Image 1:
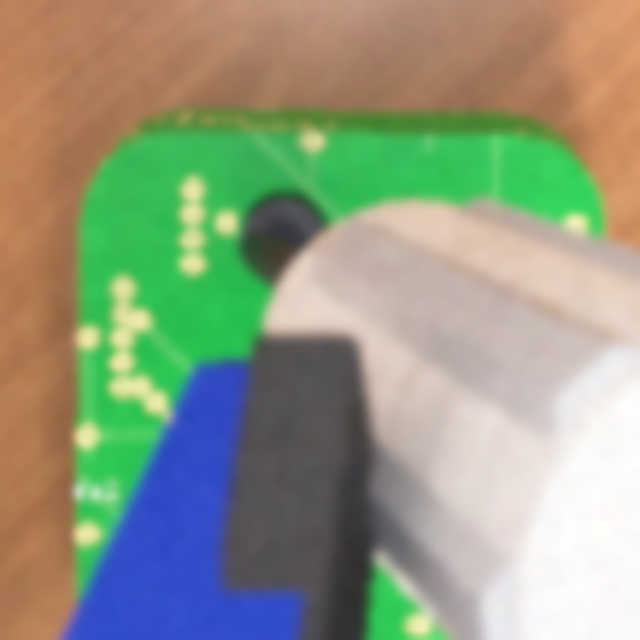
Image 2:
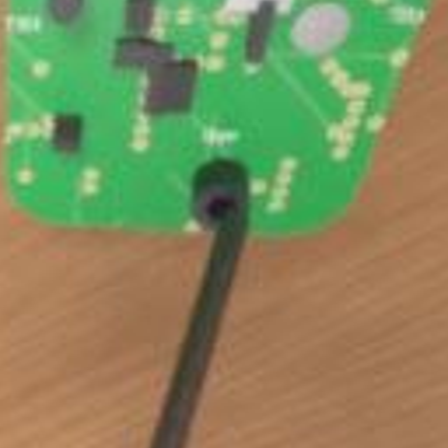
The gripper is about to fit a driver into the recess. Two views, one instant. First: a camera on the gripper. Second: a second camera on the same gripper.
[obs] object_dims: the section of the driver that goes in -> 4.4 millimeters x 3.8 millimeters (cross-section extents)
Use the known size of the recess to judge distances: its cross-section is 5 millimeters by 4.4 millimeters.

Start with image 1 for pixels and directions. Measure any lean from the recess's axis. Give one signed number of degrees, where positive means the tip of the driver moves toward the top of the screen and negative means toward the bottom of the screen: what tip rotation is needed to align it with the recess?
4

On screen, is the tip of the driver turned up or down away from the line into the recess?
down

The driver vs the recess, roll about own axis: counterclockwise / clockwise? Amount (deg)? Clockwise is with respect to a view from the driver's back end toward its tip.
Can't tell exactly from this view: probably between 23° clockwise and 8° counterclockwise. A closer look or another angle would help.

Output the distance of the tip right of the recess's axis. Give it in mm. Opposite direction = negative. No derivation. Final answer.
-2

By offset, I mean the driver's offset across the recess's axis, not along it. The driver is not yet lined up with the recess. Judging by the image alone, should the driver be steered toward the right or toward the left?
Toward the right

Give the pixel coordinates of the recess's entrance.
(282,243)

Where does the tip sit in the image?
(259,251)

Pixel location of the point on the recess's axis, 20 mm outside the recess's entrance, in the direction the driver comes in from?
(274,286)

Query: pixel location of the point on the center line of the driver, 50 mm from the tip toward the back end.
(373,327)

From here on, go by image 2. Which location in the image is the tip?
(236,216)

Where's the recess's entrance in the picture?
(220,208)

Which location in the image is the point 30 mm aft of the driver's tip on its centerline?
(188,376)

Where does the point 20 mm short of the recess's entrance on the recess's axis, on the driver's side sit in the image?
(222,307)

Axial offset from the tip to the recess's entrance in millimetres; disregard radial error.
2 mm

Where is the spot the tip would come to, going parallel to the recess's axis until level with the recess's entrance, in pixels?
(236,207)

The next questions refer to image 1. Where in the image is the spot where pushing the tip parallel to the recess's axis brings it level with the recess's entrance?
(260,247)
